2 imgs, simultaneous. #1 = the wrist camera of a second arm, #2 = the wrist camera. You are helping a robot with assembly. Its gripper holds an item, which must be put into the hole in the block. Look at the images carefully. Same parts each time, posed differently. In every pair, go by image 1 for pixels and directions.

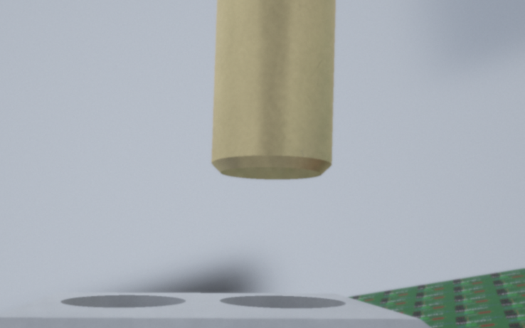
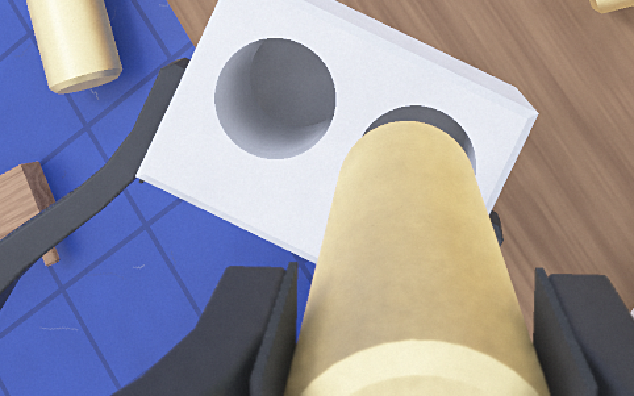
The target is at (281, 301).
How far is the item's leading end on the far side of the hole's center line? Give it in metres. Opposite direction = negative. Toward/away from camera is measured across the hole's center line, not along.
0.000

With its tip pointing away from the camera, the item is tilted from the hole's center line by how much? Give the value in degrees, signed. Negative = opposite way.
1
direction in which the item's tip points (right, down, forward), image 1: [-0.04, 1.00, -0.04]

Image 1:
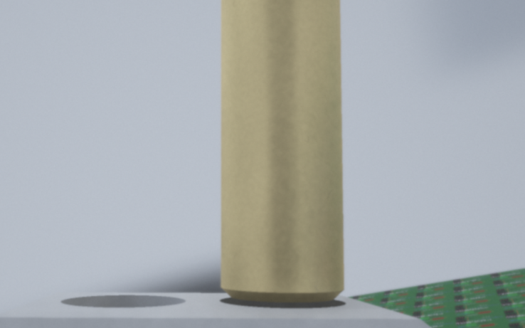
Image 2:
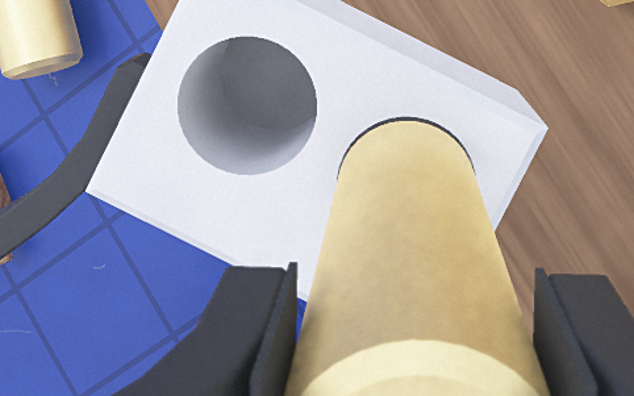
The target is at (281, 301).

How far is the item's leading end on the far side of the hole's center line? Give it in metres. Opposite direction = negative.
0.000

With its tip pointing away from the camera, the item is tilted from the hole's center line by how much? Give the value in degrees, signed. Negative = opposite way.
0
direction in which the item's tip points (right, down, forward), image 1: [0.00, 1.00, -0.06]

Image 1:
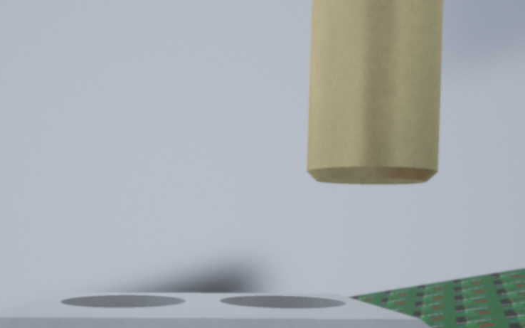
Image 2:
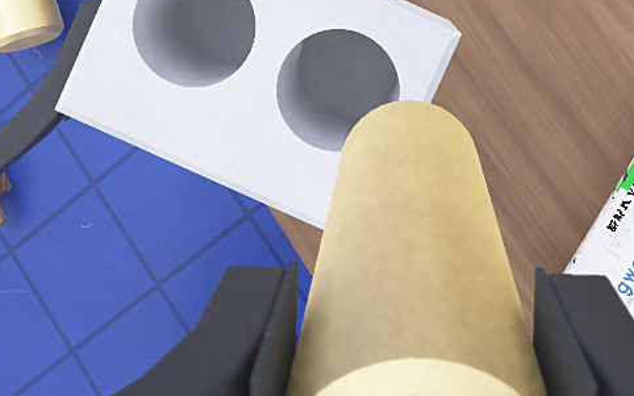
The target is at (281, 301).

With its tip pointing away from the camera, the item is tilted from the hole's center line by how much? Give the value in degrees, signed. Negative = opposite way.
3
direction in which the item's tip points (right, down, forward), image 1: [-0.03, 1.00, 0.00]

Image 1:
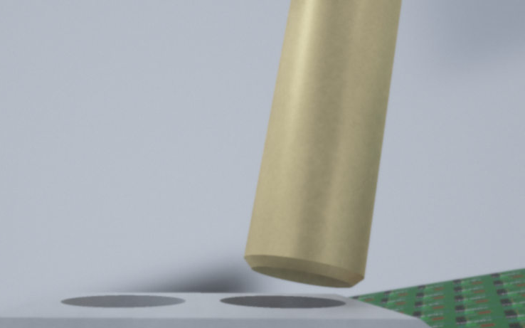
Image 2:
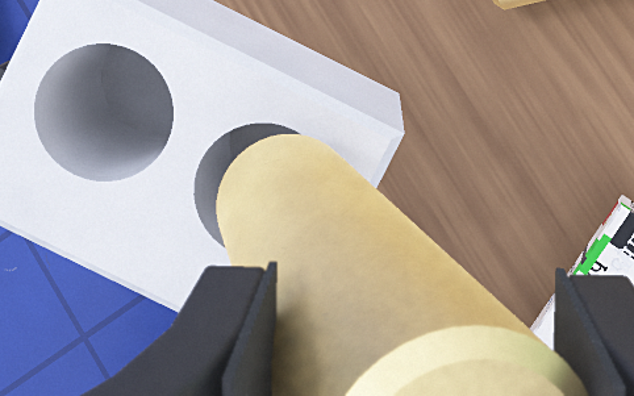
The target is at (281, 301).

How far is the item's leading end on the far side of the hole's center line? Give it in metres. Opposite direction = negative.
0.002

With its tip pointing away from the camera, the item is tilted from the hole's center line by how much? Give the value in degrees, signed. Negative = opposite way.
-10
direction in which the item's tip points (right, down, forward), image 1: [-0.20, 0.96, -0.20]

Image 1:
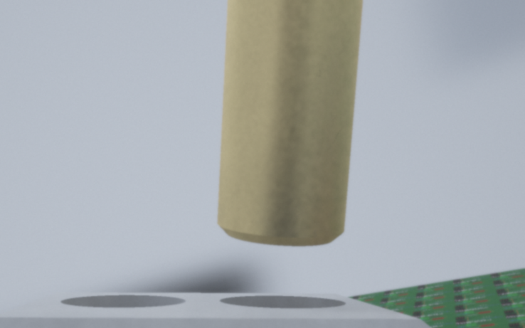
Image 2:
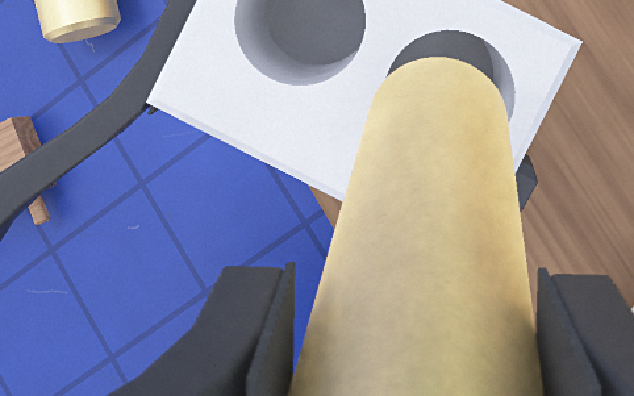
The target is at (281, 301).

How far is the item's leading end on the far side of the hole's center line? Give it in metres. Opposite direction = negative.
-0.004

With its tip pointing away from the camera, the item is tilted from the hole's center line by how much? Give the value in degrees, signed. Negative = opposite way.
11
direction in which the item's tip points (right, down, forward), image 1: [-0.04, 0.99, 0.14]

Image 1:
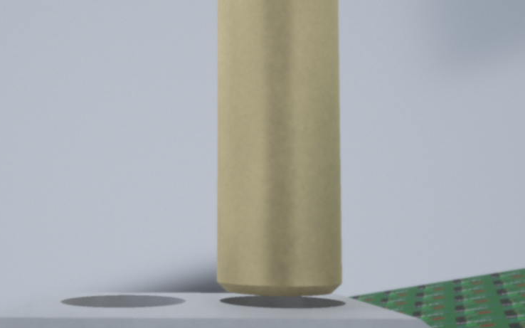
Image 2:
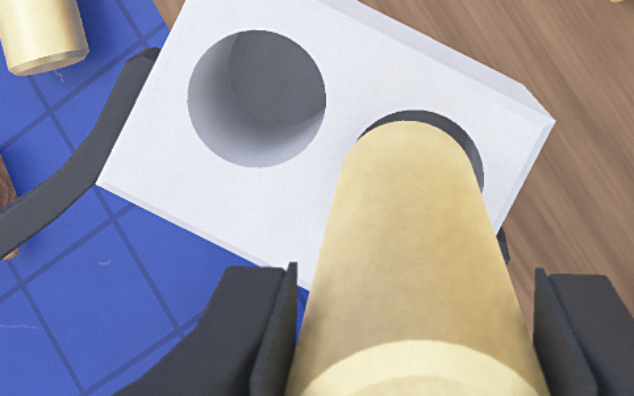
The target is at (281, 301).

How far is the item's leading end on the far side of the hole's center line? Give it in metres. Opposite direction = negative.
-0.002

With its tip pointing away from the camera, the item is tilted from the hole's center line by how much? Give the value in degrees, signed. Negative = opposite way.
0
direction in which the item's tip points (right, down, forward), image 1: [-0.01, 1.00, -0.06]
